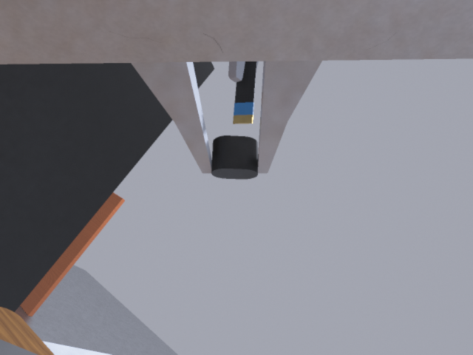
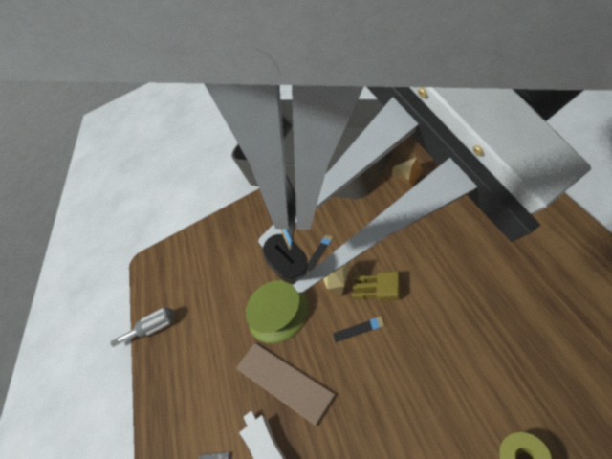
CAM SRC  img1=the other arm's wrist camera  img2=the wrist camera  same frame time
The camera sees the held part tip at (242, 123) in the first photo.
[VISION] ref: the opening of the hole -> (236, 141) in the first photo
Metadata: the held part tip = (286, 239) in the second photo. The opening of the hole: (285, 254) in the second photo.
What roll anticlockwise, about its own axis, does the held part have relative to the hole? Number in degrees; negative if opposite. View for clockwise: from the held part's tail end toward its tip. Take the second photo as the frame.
-21
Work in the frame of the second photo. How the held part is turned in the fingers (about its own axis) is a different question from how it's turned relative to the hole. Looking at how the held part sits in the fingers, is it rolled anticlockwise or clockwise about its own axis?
Anticlockwise
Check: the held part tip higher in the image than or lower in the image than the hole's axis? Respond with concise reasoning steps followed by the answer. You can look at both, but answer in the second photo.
Tip at (286, 239), hole at (285, 254)
Gap along the axis ≈ 7.5 mm
Pushed straight in, it lands at (287, 244)
Its miss has a component of 9.9 px toward the top of the picture
Scale that way ≈ 2.35 px/mm
Offset = 9.9 / 2.35 = 4.2 mm
Answer: Higher
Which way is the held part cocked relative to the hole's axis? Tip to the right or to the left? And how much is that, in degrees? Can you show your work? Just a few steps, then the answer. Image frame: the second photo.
Tip at (286, 239)
30 mm back along its center line: (289, 206)
If it were straight, that would be at (282, 219)
The difference has a component of 7.1 px to the right
At about 2.95 px/mm, that's 7.1 / 2.95 = 2.4 mm
Its tail end leans asin(2.4 / 30) = 5° that way, so its tip points to the left
Answer: Left, 5°
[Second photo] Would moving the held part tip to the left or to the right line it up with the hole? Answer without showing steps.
Left
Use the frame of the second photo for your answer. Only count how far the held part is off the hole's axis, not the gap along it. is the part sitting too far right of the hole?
yes
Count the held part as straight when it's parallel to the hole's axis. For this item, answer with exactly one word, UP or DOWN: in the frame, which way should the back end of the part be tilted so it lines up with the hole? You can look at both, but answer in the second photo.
DOWN
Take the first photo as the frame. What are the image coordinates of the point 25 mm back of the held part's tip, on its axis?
(246, 73)
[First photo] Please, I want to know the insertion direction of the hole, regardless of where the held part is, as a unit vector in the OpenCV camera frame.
[-0.02, 0.95, -0.33]
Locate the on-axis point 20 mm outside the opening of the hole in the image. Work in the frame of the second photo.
(282, 243)
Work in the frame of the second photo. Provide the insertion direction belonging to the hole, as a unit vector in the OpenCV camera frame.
[0.00, 0.26, 0.97]
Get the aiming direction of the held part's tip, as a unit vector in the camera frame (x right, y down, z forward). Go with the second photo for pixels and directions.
[-0.08, 0.40, 0.92]
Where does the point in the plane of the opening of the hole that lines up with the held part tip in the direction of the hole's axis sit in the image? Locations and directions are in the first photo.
(242, 138)
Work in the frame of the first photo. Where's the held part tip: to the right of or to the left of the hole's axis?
Right
